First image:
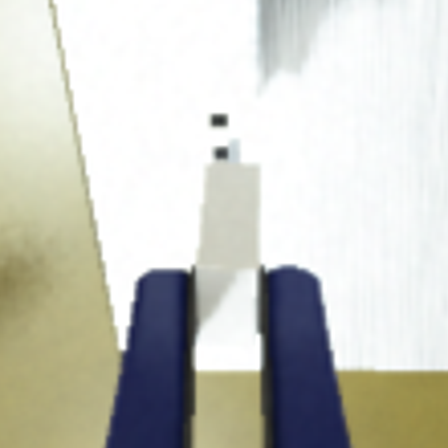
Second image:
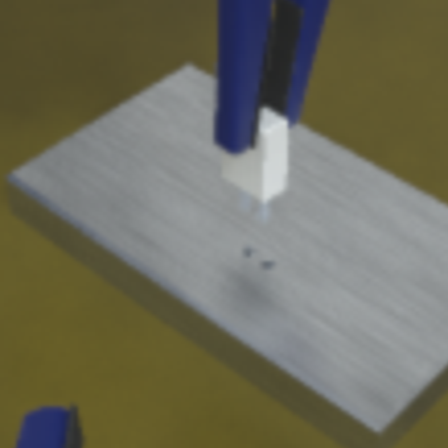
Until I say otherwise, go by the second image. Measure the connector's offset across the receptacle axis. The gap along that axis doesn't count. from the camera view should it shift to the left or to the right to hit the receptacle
to the right
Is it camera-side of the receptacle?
No.
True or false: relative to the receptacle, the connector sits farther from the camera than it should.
True
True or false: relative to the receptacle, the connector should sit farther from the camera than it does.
False
